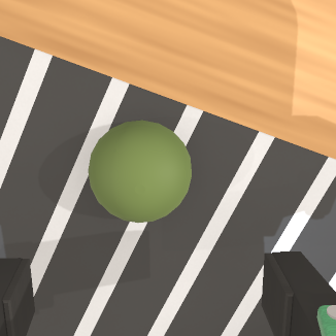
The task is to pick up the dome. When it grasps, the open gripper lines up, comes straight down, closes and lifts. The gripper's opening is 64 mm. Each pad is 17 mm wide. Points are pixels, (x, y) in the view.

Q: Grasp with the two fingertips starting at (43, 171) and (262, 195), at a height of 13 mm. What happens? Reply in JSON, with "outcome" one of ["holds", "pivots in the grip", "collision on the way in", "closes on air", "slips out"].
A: {"outcome": "slips out"}
